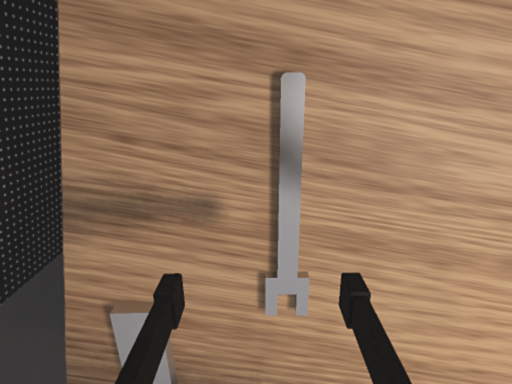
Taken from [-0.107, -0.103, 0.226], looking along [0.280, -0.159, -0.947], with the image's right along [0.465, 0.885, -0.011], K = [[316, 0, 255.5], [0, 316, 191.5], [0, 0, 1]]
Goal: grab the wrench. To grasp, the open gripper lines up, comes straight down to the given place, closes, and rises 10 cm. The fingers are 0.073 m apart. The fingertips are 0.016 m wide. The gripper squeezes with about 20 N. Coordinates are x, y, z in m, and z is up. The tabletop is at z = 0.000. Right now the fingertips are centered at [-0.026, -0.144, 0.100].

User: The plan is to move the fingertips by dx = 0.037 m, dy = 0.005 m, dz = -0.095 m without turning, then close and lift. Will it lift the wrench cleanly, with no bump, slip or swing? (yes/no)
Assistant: yes
